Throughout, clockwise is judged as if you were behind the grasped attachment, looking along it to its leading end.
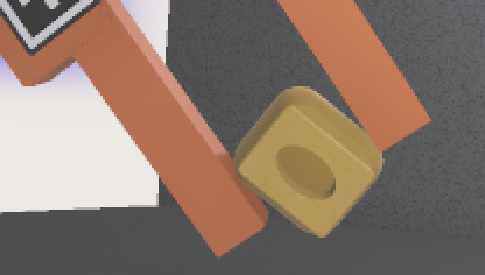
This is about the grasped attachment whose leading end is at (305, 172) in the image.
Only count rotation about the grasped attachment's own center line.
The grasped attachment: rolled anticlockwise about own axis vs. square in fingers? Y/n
no
